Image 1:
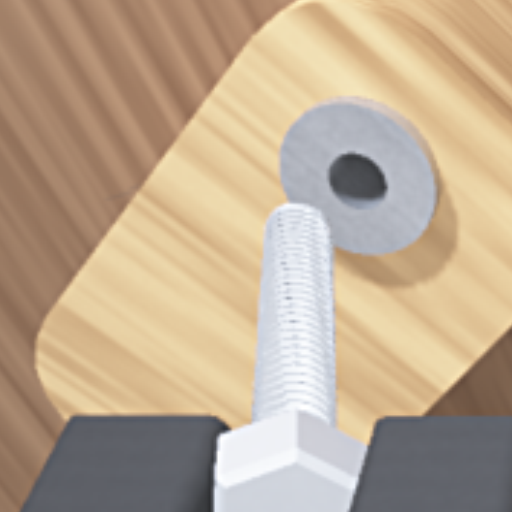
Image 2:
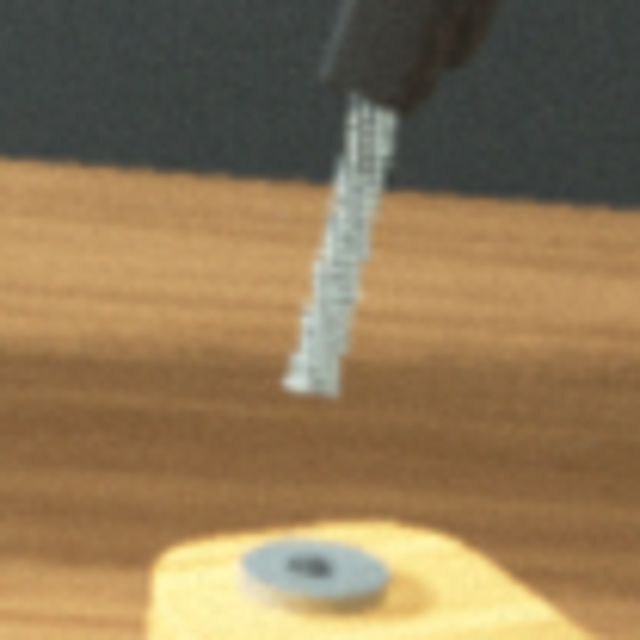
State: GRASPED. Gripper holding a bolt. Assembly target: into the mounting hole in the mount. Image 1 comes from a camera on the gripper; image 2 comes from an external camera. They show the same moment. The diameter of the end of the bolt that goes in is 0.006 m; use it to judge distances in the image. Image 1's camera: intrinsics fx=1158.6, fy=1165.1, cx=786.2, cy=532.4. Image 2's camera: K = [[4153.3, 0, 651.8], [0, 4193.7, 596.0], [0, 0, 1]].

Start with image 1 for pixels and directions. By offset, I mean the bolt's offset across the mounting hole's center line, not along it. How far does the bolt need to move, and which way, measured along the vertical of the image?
2.1 mm toward the bottom

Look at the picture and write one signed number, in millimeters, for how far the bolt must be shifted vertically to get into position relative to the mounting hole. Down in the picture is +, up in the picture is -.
+2.1 mm

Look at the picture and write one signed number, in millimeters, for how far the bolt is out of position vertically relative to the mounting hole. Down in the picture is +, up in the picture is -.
-2.1 mm

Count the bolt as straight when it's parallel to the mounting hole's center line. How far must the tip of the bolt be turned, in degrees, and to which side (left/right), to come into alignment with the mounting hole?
16 degrees, right

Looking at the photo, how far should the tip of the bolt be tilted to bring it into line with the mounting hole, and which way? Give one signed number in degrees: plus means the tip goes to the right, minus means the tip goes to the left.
16°

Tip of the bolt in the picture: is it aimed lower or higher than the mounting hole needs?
higher

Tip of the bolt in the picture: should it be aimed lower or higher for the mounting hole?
lower

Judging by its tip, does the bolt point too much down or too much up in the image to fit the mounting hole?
up
